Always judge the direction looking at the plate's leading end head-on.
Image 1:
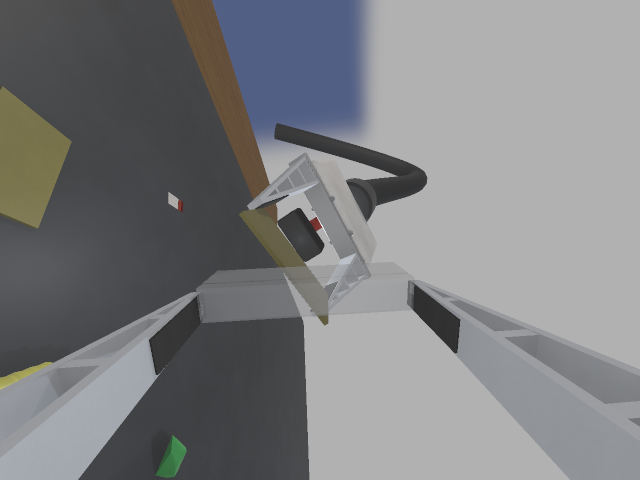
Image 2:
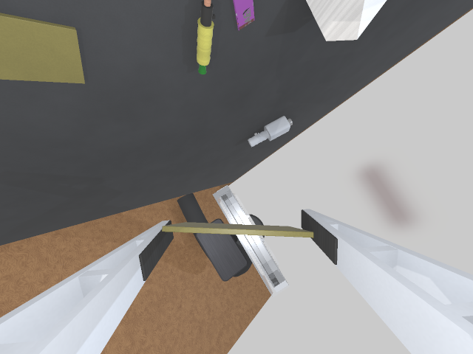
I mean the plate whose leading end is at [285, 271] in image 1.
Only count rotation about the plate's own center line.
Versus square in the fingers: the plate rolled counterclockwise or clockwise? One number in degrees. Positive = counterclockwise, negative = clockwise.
7
